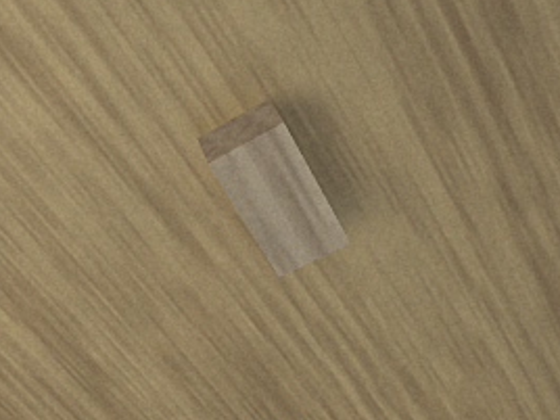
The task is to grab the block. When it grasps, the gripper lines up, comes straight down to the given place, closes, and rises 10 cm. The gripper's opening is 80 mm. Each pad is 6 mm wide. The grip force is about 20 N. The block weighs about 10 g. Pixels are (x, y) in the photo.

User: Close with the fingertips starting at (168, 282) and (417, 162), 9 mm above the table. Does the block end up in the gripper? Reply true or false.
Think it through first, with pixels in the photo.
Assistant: Way in: clear.
The fingers overlap it by 5 mm from their tips.
Width at the pads: 22 mm
Once gripped, the pads press on it head-on.
Weight: about 10 g
Center of mass: (274, 191), 12 mm horizontally from the middle of where it's gripped
The pads can hold that.
Answer: true
